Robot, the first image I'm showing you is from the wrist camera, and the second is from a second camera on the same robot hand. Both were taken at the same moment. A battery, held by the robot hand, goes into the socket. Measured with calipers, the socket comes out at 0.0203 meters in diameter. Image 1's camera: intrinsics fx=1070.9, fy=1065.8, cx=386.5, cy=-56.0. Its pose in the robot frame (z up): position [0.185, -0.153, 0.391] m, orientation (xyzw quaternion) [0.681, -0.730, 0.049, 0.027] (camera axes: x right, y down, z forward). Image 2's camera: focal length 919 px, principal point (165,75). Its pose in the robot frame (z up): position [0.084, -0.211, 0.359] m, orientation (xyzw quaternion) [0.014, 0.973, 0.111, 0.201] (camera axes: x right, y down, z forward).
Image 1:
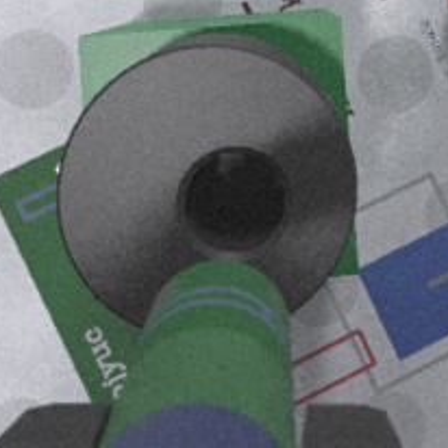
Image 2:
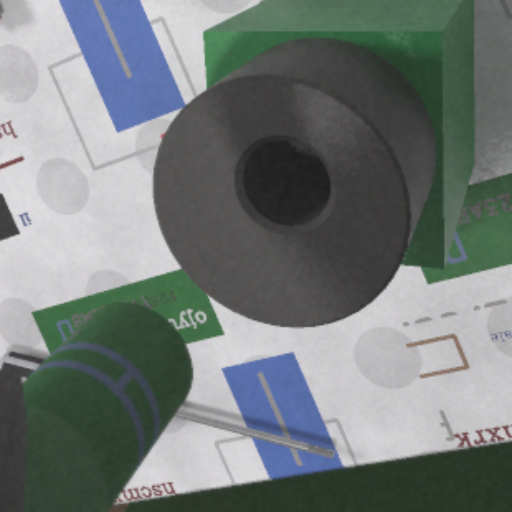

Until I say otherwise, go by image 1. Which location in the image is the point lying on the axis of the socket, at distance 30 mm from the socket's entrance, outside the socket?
(228,239)

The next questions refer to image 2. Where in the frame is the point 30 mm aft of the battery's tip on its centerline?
(28,486)

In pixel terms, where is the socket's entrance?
(284,185)

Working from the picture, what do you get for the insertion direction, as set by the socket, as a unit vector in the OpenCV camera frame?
[0.39, -0.22, 0.89]

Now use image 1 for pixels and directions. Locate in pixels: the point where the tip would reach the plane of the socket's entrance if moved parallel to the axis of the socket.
(238,203)

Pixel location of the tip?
(218,330)

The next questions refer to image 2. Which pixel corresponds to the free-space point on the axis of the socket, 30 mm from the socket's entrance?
(241,236)

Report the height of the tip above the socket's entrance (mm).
79 mm

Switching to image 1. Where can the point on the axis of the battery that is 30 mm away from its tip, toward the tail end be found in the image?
(203,426)

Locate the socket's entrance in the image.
(234,204)

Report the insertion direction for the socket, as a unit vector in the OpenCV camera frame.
[-0.11, 0.04, 0.99]

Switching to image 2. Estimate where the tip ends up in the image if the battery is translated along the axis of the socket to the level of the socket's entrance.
(284,182)

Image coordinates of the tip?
(135,358)

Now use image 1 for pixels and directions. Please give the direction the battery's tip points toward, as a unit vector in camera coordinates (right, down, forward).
[-0.11, 0.04, 0.99]
